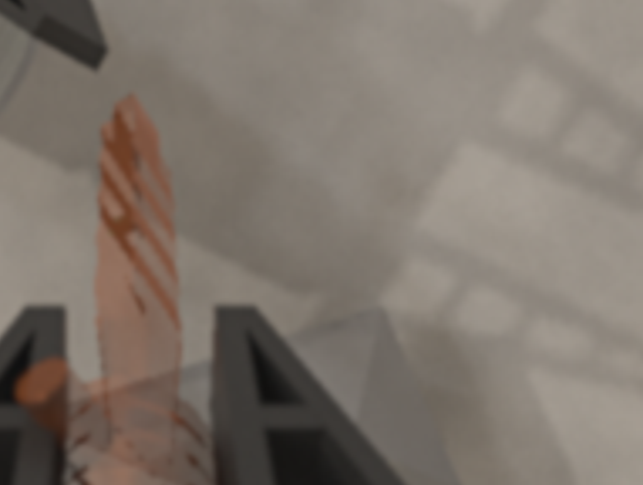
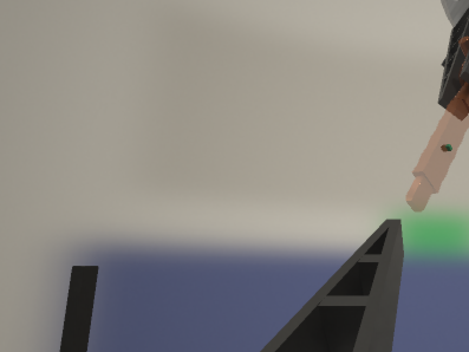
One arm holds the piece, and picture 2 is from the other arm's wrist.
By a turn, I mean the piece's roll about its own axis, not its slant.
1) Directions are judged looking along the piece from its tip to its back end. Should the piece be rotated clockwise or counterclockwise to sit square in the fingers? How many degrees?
counterclockwise, 29.9°

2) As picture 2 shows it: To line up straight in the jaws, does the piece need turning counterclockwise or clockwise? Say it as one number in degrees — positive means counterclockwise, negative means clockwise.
29.9
